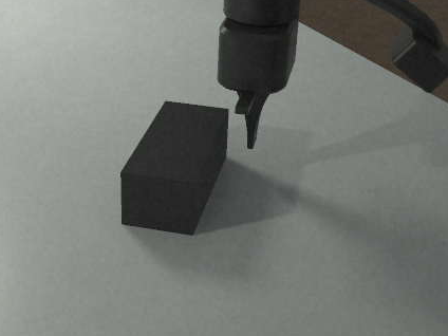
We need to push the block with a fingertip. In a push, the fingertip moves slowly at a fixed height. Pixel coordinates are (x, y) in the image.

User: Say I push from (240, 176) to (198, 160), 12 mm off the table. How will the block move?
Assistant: It slides, and turns counterclockwise by about 20° (seen from above).
